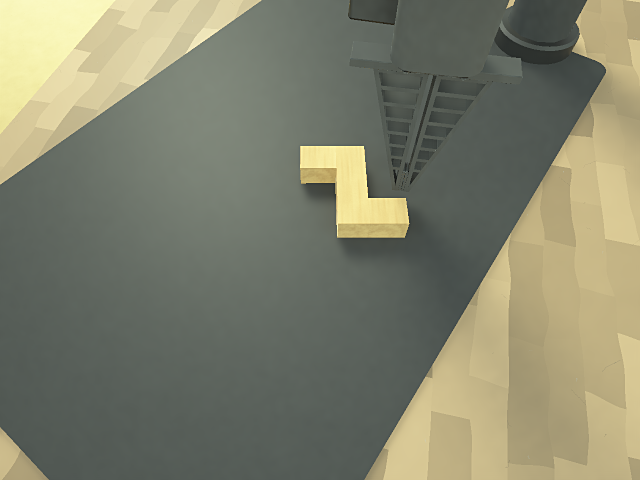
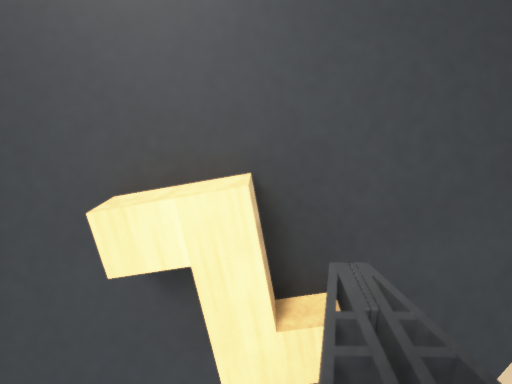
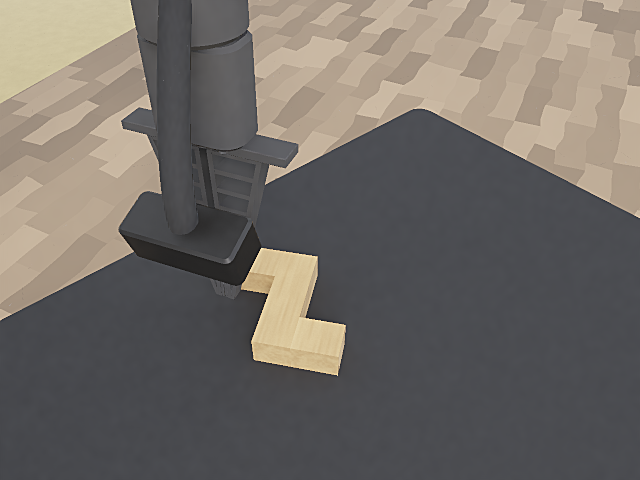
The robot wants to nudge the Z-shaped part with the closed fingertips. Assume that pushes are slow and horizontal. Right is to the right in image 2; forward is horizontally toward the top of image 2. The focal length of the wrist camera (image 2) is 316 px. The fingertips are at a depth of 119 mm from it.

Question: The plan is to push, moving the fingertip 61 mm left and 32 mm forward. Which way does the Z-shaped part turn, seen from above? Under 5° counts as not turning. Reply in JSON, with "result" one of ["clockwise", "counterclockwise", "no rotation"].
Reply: {"result": "counterclockwise"}
